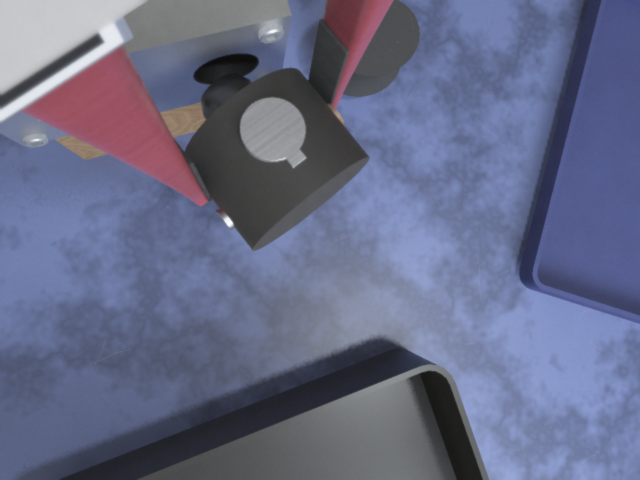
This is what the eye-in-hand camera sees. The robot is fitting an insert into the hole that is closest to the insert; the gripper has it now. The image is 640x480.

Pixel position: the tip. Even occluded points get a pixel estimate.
[219, 89]

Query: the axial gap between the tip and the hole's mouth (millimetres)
5 mm

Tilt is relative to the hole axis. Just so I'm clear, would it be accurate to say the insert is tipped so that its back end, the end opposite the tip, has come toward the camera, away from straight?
Yes

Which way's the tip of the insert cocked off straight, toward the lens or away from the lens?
Away

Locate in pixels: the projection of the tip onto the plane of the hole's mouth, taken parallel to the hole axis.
[214, 72]

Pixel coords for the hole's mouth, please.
[226, 69]

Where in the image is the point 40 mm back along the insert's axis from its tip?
[303, 195]

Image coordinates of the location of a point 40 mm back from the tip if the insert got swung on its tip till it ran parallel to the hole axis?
[259, 219]

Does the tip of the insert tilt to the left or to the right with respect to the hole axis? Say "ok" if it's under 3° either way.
Left
